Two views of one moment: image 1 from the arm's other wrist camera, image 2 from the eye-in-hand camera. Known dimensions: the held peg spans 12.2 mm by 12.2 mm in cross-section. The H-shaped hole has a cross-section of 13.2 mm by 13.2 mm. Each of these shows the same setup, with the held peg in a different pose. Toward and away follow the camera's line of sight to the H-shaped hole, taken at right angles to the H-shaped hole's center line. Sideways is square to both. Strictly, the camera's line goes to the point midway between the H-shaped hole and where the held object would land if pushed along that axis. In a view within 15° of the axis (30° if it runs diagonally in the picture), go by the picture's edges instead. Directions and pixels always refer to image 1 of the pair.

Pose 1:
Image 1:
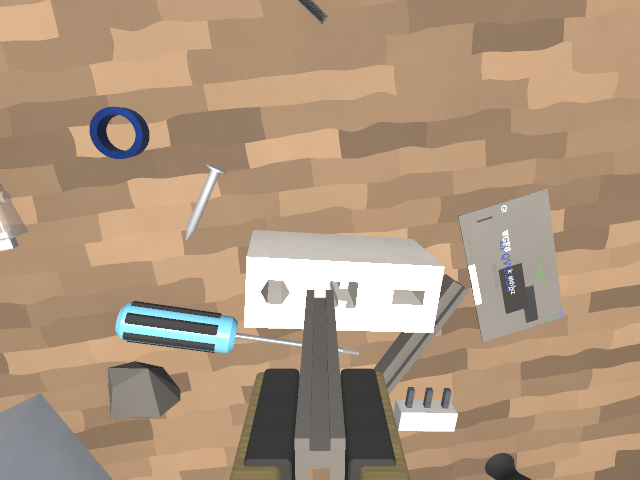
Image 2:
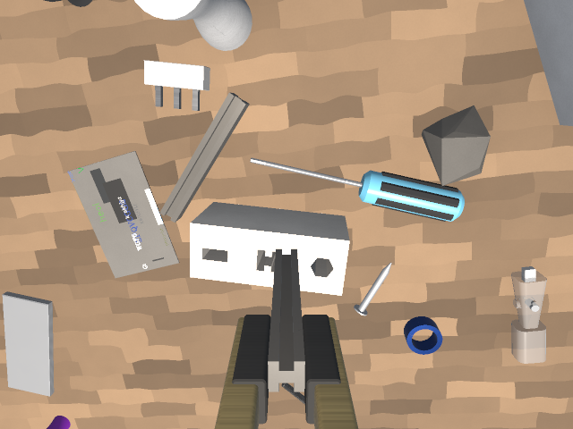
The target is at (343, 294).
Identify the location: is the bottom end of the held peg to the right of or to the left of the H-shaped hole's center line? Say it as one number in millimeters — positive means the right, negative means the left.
-11.3
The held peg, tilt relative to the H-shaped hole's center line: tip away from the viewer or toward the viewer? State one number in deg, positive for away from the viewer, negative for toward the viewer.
2
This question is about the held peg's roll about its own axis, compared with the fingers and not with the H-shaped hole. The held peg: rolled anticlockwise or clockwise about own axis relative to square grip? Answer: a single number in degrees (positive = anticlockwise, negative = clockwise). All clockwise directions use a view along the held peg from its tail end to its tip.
0
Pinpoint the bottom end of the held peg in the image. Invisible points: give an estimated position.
(319, 302)

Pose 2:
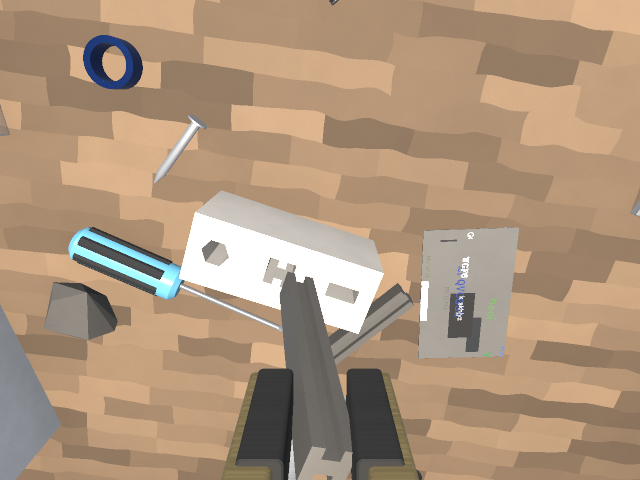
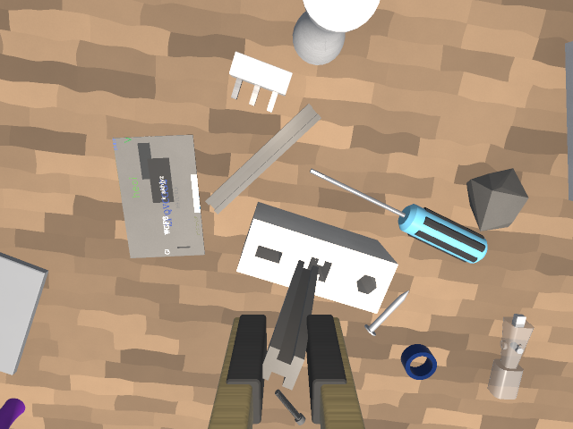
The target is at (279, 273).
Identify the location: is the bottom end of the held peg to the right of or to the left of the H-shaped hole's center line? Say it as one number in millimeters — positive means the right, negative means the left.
8.9
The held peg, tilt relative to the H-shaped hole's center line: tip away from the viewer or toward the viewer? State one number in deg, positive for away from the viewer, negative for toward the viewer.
-1
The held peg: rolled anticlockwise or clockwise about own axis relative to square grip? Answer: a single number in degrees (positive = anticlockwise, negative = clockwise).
-19
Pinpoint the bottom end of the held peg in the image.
(296, 286)

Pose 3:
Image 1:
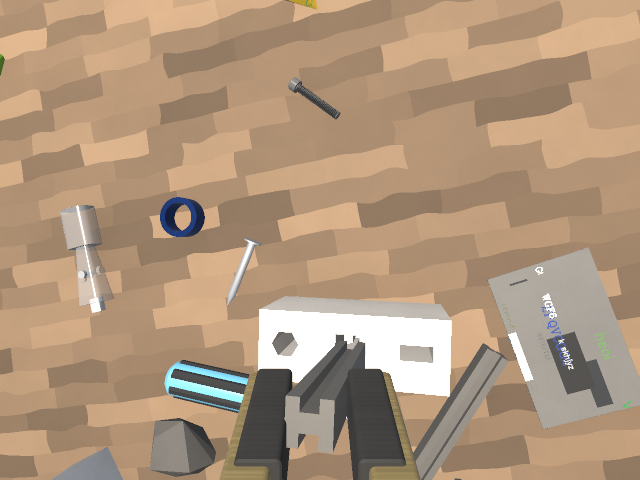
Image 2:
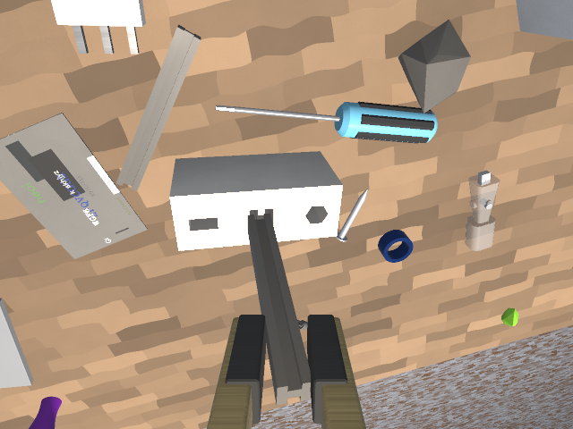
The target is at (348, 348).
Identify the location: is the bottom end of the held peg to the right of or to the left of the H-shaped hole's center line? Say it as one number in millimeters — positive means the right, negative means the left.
2.5
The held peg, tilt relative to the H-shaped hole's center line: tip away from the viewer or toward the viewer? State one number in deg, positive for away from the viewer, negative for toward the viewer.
5
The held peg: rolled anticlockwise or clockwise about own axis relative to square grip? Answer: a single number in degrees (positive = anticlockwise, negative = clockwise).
-2
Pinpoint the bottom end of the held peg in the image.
(352, 354)
